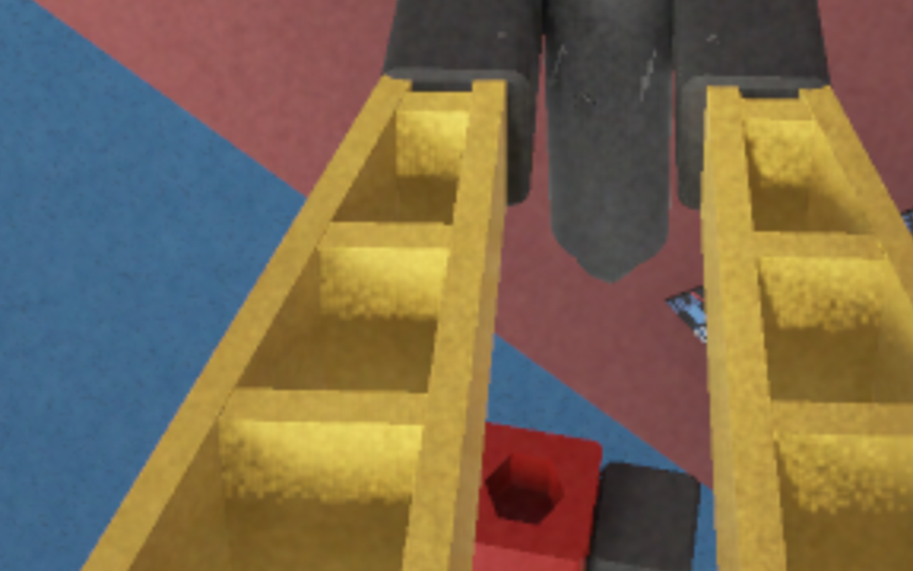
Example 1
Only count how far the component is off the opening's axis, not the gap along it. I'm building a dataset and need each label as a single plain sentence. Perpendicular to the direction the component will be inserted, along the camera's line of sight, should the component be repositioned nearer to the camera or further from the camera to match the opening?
It should be repositioned nearer to the camera.

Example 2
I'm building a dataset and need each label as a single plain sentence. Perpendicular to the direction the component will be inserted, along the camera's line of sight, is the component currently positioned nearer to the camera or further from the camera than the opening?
It is positioned further from the camera.

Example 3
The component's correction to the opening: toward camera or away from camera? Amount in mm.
Toward camera, 1.1 mm.

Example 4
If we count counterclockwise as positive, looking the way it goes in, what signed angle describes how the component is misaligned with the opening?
-15°

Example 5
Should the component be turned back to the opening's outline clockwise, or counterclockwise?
counterclockwise

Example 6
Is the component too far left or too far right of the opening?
right

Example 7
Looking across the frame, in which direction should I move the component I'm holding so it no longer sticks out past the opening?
To the left.

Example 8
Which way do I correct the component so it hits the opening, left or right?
left

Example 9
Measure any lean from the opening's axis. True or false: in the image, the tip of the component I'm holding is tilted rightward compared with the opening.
True
